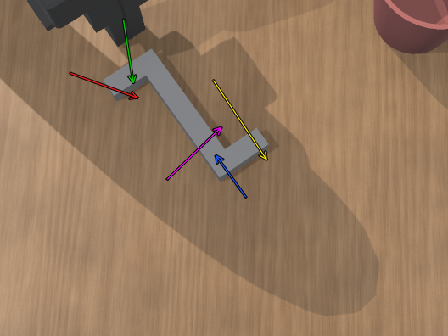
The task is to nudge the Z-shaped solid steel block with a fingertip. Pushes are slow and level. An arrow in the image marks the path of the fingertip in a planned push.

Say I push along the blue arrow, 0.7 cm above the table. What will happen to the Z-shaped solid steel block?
It slides along with almost no turn.
